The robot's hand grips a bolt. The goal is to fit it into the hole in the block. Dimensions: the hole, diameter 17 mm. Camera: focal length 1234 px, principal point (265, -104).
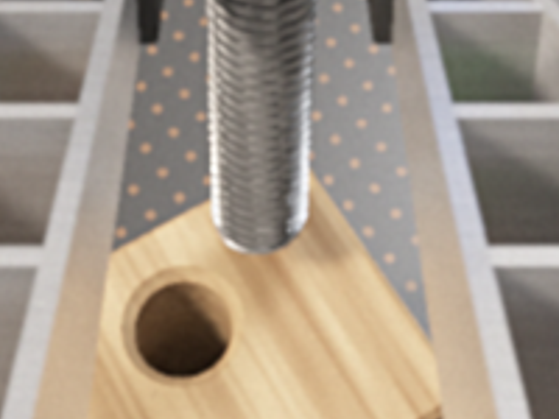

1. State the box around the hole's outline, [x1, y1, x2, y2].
[132, 276, 232, 374]
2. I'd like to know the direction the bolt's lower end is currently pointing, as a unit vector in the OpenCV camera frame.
[-0.01, 0.77, 0.64]
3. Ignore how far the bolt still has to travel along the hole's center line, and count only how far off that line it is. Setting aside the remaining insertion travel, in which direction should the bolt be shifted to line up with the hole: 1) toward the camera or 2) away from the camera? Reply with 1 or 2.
1
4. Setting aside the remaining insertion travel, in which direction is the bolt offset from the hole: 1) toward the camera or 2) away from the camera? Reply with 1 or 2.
2
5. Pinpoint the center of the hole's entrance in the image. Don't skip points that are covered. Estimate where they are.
(182, 324)
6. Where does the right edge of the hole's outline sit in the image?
(233, 320)
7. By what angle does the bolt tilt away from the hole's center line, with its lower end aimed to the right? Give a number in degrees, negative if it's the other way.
-2
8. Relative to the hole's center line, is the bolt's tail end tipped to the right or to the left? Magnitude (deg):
Right, 2 degrees
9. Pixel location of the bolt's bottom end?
(258, 218)
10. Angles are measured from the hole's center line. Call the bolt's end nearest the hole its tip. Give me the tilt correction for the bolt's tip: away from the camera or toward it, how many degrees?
Away from the camera, 9°
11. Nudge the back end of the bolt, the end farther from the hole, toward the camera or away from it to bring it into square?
Toward the camera
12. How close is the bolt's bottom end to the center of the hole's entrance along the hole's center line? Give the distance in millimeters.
10.2 mm
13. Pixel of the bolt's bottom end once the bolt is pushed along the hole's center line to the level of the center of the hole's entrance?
(259, 244)
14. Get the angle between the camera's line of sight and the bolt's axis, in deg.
35 degrees
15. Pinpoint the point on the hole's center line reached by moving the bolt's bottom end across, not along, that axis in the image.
(179, 299)
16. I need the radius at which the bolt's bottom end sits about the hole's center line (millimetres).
19.2 mm
